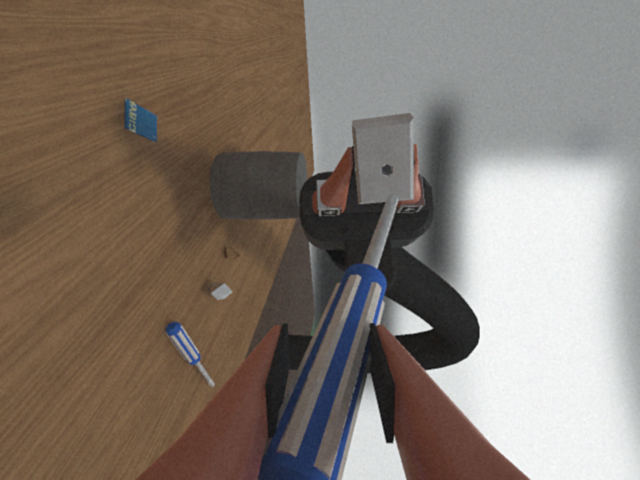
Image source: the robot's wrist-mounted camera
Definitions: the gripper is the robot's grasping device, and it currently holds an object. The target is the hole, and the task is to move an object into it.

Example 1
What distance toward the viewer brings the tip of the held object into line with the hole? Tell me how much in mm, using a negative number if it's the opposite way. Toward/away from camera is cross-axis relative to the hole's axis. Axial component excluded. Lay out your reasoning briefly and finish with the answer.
Tip at [393, 198], hole at [386, 170]
Gap along the axis ≈ 16.6 mm
Pushed straight in, it lands at [390, 186]
Its miss has a component of 16.5 px away from the viewer
Scale that way ≈ 1.87 px/mm
Offset = 16.5 / 1.87 = 8.8 mm
Final answer: 8.8

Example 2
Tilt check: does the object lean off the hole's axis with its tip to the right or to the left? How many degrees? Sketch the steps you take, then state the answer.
Tip at [393, 198]
50 mm back along its center line: [373, 254]
If it were straight, that would be at [404, 252]
The difference has a component of 30.6 px to the left
At about 2.93 px/mm, that's 30.6 / 2.93 = 10.4 mm
Its back end leans asin(10.4 / 50) = 12° that way, so its tip points to the right
Final answer: 12 deg right
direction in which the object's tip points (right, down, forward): [0.33, -0.50, 0.80]
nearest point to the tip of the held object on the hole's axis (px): [389, 181]
